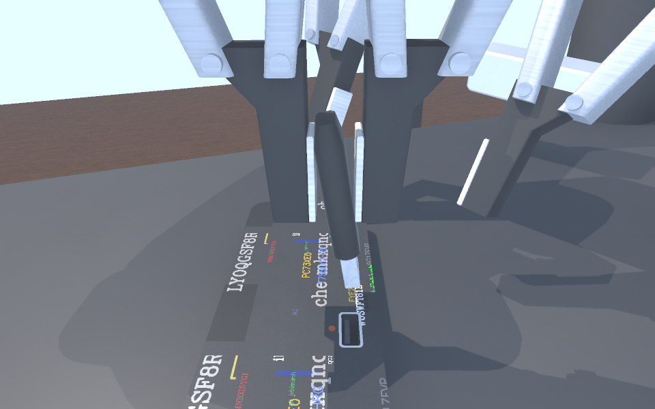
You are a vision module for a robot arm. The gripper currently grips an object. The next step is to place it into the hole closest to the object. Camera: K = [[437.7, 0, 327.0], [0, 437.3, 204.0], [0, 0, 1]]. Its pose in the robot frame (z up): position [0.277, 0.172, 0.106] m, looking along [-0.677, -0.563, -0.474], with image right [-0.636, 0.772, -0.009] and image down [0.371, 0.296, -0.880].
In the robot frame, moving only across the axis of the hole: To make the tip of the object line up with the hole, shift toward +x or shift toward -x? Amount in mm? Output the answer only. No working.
+x, 10.8 mm
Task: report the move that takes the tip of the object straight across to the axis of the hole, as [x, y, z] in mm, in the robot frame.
[10.8, 7.6, 0.0]
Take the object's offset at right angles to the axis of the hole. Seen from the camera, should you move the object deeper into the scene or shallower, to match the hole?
Shallower
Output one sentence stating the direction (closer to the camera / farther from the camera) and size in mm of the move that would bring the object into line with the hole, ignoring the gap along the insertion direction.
Move it 13.2 mm closer to the camera.
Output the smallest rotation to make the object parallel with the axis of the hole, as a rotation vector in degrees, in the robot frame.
[-7, -6, 0]
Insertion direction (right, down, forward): [0.01, 0.88, 0.47]
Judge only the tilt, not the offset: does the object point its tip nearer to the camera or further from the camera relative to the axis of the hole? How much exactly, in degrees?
Further, 1°
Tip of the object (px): (352, 275)
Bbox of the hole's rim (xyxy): [341, 314, 360, 345]
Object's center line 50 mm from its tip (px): (325, 120)
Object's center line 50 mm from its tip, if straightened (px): (355, 117)
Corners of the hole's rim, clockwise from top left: (341, 314), (358, 314), (360, 345), (341, 345)
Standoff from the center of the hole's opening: 9.2 mm
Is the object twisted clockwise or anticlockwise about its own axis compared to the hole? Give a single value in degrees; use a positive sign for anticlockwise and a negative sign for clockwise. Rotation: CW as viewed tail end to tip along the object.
0
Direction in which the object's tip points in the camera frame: [0.16, 0.87, 0.47]
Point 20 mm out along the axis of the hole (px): (351, 273)
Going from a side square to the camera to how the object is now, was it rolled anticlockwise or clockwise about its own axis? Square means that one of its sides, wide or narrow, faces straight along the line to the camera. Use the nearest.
Clockwise
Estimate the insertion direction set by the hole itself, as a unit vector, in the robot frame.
[0.00, 0.00, -1.00]
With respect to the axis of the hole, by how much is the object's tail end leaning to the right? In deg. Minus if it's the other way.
-9
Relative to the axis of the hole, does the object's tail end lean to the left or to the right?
Left
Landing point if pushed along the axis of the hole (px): (351, 299)
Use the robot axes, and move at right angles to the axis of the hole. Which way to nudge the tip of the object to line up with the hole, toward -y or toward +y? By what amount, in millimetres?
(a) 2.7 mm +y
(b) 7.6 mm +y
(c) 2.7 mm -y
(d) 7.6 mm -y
b
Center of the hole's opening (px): (350, 329)
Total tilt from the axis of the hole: 9°
